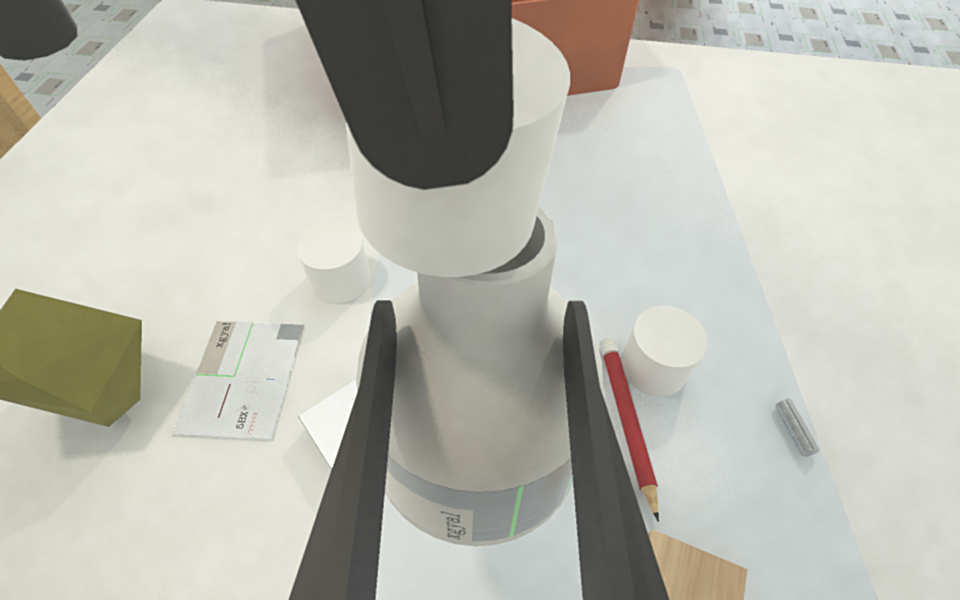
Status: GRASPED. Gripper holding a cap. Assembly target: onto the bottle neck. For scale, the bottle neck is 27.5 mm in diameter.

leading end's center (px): (446, 208)
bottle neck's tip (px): (486, 231)
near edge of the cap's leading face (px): (443, 277)
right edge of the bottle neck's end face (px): (554, 232)
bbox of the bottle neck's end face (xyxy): [417, 189, 555, 281]
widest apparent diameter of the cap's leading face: 178 px
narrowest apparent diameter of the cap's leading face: 126 px
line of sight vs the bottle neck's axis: 49°
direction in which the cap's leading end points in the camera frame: [-0.10, 0.59, 0.80]
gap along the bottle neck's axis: 4.7 mm
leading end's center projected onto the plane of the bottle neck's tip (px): (447, 228)
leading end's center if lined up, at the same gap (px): (487, 212)
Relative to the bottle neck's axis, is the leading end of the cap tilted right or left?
left
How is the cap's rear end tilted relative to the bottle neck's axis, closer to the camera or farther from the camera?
closer
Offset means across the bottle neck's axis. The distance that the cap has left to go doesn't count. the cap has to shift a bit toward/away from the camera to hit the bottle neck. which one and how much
toward, 0.7 mm
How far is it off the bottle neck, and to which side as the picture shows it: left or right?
7.5 mm to the left
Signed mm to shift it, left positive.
-7.5 mm
